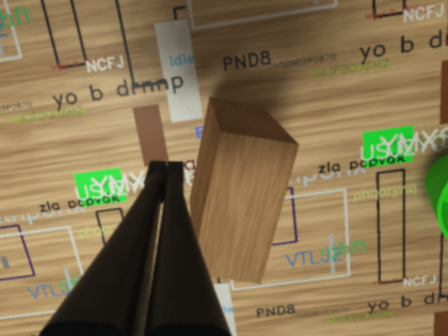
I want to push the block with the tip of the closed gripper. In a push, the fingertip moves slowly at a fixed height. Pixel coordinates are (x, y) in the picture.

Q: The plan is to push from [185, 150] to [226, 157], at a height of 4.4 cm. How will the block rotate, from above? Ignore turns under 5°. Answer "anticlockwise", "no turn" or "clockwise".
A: clockwise
